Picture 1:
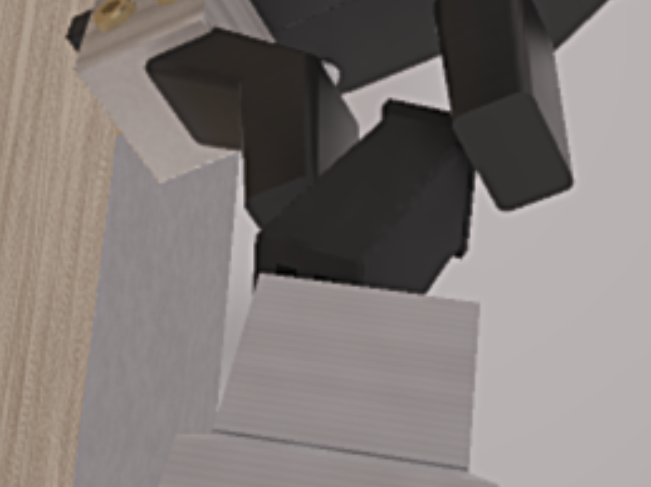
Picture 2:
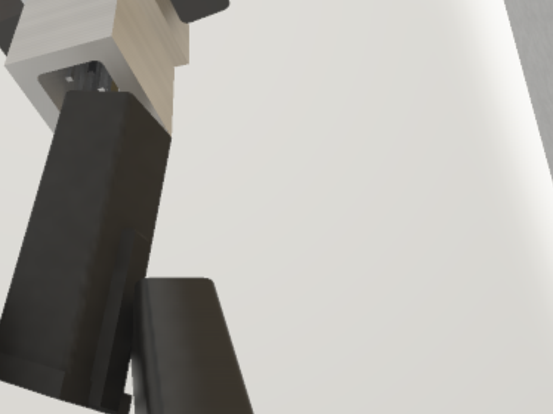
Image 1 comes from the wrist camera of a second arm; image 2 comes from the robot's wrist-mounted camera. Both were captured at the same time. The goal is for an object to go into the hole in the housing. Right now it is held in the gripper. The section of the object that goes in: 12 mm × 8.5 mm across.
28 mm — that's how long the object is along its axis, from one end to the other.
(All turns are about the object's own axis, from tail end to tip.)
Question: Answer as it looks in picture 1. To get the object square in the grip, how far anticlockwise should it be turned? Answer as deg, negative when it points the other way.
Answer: 30
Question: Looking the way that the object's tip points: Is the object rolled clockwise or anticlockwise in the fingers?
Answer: anticlockwise
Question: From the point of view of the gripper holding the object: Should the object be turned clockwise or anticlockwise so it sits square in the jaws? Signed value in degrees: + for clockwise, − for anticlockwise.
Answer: 30
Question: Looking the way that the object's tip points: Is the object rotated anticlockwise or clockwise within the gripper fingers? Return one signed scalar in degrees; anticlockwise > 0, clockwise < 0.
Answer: 30
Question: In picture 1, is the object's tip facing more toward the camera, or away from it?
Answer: toward
